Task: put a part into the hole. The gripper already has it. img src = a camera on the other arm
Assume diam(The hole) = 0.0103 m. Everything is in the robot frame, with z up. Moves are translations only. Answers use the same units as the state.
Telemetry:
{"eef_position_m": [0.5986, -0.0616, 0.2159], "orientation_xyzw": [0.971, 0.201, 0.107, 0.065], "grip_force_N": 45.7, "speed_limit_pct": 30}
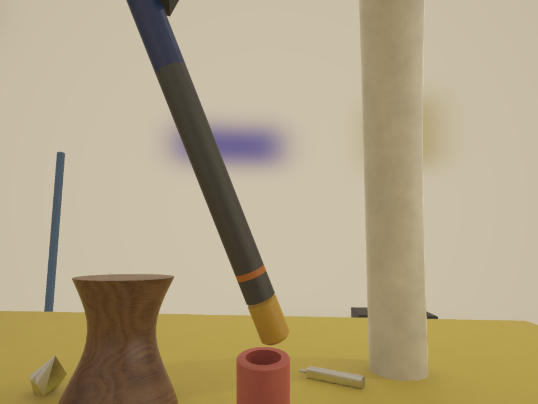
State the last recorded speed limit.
30%
